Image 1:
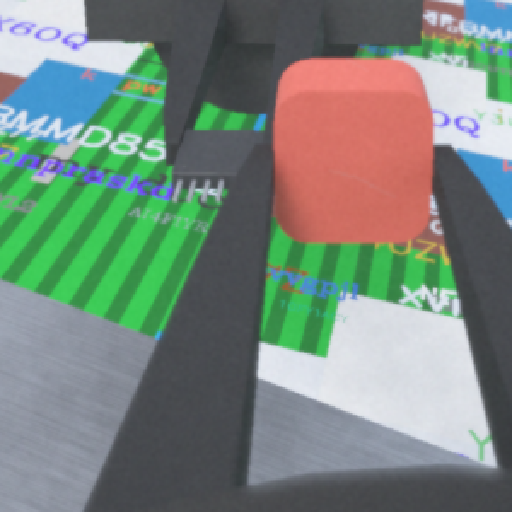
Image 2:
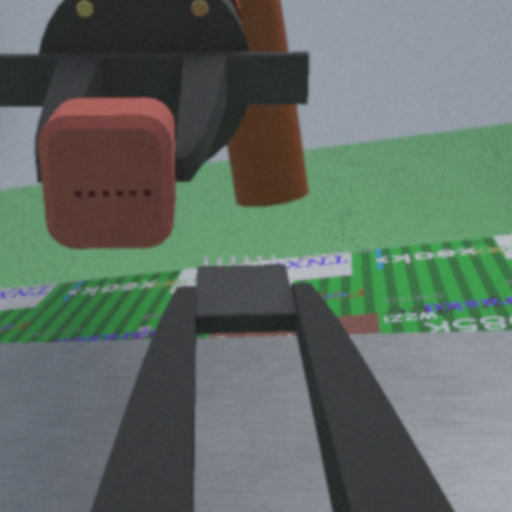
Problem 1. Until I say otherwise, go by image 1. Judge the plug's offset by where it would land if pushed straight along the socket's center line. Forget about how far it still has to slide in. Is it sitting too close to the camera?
No

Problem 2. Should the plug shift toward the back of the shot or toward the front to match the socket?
Toward the front

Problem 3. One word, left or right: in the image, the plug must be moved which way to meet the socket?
right

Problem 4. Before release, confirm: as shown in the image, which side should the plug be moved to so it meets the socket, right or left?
Right
